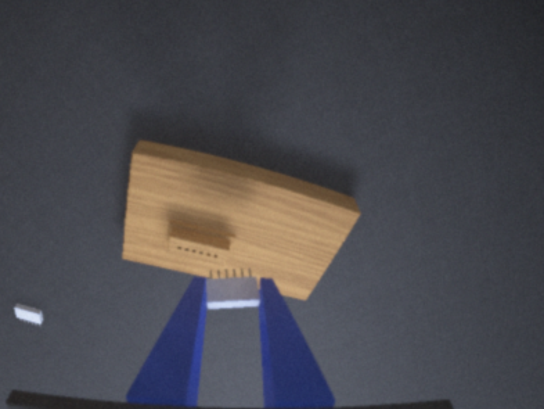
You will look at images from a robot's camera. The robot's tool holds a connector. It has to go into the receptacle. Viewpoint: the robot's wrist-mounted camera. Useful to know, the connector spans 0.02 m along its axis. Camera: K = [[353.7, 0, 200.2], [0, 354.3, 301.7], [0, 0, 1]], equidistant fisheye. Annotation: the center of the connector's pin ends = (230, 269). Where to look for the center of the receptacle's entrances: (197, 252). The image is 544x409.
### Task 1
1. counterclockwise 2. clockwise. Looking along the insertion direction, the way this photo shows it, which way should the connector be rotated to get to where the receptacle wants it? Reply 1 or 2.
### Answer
2

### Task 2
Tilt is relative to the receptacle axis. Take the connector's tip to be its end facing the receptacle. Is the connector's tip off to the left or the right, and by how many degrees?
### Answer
The left, 7.0°

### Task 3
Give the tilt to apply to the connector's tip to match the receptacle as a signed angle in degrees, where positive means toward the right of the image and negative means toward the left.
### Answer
+7.0°

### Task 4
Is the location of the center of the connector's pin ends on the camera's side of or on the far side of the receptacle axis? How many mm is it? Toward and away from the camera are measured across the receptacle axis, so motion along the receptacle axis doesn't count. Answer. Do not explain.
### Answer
far side, 0.4 mm

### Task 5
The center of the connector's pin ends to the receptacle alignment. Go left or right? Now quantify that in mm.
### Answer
left, 15.8 mm

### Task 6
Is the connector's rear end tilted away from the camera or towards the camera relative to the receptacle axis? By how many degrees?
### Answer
away, 0.6°
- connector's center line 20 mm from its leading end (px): (233, 304)
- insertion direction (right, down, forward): [0.10, -0.76, 0.64]
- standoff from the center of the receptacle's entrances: 9.0 mm
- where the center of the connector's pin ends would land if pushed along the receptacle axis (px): (230, 256)
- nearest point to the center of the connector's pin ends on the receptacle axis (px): (195, 265)
